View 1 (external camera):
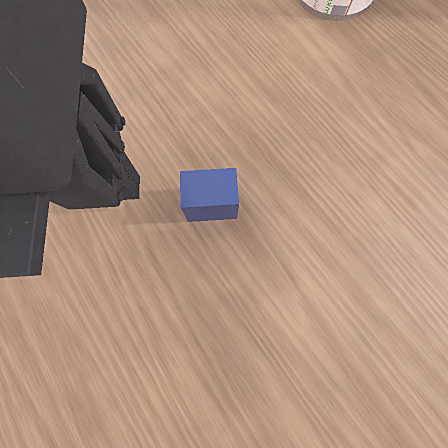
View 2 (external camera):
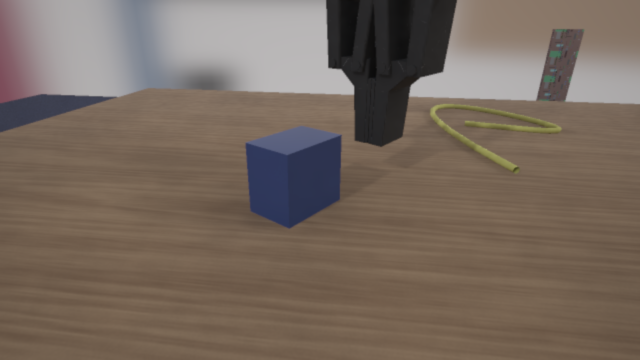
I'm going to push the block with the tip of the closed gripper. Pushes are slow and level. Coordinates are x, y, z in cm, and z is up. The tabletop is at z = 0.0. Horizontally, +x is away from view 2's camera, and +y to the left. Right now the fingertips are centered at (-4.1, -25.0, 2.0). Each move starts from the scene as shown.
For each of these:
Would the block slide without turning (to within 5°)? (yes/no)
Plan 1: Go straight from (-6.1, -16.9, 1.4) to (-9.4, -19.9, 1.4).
no
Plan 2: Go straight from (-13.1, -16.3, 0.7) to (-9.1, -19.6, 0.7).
yes
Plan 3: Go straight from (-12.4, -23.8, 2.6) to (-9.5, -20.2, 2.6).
no
